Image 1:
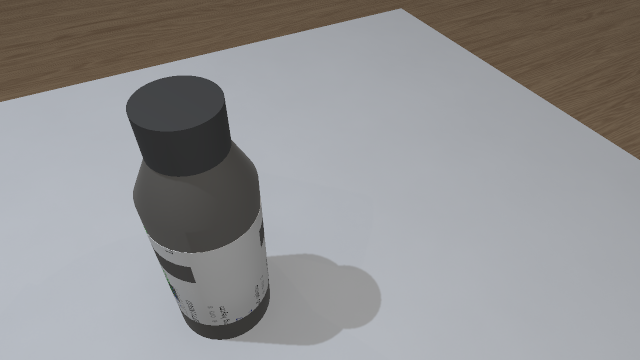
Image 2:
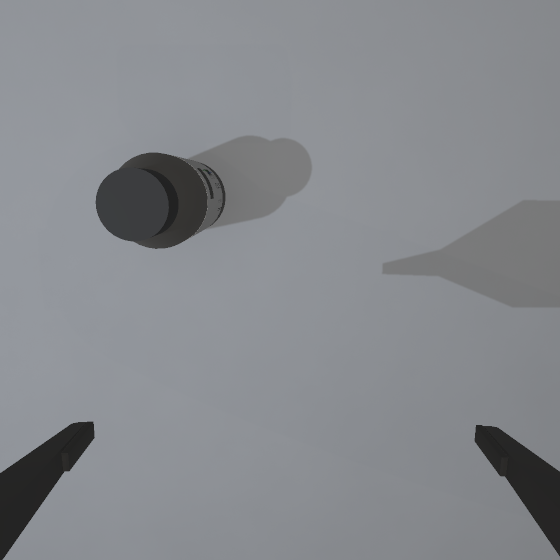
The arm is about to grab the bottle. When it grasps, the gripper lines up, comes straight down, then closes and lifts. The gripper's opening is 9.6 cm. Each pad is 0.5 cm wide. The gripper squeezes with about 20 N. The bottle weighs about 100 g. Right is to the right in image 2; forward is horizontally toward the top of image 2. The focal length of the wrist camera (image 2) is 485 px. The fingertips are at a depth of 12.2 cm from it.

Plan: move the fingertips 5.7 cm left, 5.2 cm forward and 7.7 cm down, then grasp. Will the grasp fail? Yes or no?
No

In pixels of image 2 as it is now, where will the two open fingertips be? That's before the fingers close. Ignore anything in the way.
(14, 207) and (260, 208)

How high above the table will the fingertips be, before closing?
11.3 cm

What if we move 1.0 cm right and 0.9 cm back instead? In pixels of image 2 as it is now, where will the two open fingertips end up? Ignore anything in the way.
(135, 459) and (510, 463)

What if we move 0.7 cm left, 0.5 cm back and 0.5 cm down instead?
(78, 436) and (440, 440)

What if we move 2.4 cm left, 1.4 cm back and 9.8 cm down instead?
(126, 350) and (336, 352)

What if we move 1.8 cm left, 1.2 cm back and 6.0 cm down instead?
(111, 379) and (364, 382)

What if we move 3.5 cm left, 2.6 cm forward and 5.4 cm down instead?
(49, 285) and (322, 287)

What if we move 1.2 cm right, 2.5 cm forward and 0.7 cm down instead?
(142, 327) and (516, 329)

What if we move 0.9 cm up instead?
(79, 448) and (489, 453)
